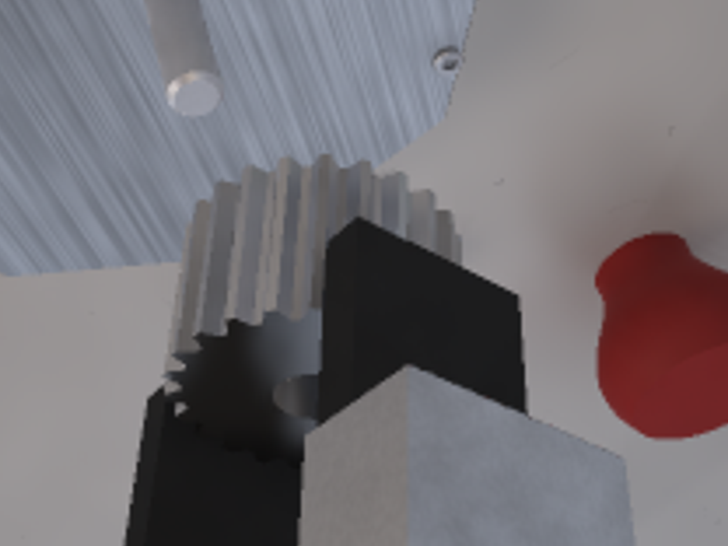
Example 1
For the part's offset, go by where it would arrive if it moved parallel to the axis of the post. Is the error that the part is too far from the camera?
Yes
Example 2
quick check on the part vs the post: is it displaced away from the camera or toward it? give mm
away from the camera, 3.0 mm
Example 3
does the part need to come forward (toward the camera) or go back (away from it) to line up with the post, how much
forward, 3.0 mm
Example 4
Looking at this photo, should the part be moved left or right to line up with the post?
It should be moved left.
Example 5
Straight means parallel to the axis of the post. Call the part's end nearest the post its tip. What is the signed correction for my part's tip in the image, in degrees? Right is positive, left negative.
-16°
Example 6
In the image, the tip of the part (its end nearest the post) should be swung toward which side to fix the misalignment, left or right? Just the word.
left
